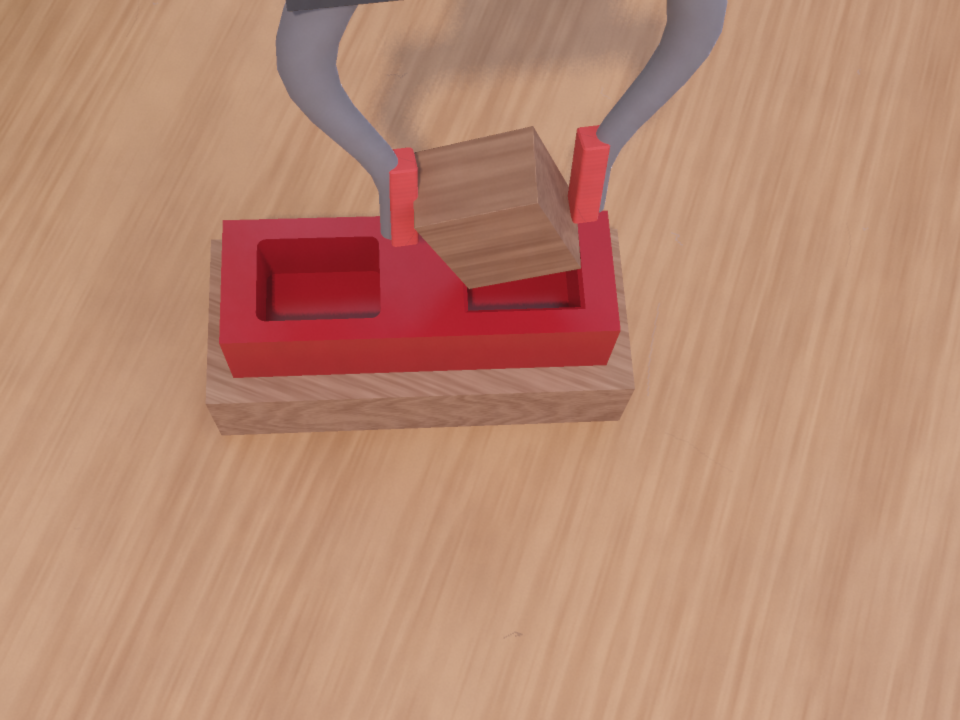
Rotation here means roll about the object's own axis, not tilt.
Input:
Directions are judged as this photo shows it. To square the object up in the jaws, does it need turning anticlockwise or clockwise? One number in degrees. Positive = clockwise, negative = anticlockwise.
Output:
-9

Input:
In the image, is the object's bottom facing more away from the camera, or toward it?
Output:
away

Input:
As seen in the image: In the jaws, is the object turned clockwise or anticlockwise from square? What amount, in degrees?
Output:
9° clockwise

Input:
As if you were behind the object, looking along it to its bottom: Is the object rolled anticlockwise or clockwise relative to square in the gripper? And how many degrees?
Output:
9° clockwise
